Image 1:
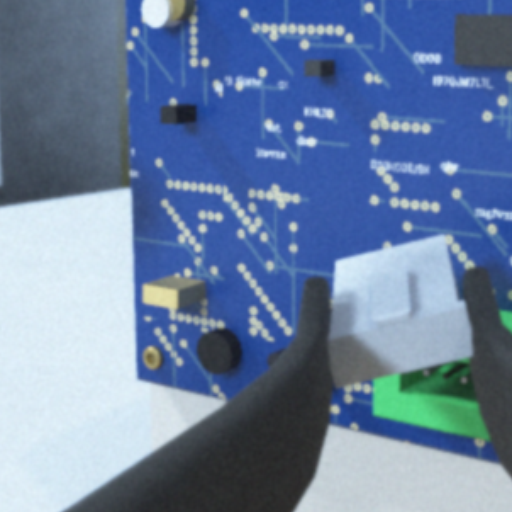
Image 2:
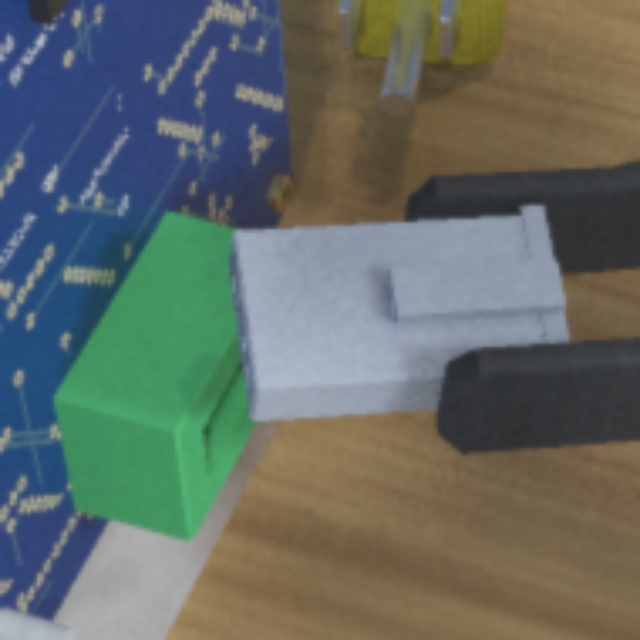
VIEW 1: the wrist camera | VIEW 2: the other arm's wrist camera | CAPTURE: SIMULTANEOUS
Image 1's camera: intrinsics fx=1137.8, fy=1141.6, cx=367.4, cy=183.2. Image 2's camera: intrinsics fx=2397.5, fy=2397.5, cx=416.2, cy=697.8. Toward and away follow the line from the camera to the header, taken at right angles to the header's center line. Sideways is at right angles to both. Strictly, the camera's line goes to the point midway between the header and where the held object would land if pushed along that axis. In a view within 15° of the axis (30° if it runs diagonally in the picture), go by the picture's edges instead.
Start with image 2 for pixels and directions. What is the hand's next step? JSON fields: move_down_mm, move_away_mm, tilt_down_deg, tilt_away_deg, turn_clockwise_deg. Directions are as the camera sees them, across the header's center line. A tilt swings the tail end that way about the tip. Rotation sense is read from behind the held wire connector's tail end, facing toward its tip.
{"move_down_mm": 5.5, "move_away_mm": 16.7, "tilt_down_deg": 19, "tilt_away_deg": -26, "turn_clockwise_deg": 13}

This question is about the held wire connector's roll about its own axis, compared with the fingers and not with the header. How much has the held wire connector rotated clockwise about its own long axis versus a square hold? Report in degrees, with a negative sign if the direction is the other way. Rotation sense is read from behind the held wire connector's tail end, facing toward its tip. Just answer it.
-11

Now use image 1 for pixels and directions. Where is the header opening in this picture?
(449, 381)

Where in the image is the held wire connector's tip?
(394, 265)

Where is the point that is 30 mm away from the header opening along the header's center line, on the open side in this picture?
(332, 455)

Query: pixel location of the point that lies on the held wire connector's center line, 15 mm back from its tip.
(397, 307)

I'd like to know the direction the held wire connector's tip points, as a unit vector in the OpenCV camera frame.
[0.00, -0.27, 0.96]

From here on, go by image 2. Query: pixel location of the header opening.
(239, 392)

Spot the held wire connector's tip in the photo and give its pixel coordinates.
(241, 326)

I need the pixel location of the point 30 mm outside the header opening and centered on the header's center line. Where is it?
(552, 477)

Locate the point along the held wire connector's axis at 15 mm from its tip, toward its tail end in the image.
(416, 315)

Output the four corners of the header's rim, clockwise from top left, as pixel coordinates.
(270, 308), (274, 355), (208, 477), (202, 430)

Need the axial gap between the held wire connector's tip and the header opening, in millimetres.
4 mm

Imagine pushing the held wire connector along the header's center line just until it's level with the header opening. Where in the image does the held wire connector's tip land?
(195, 314)

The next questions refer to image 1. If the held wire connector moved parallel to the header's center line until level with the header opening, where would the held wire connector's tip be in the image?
(409, 259)
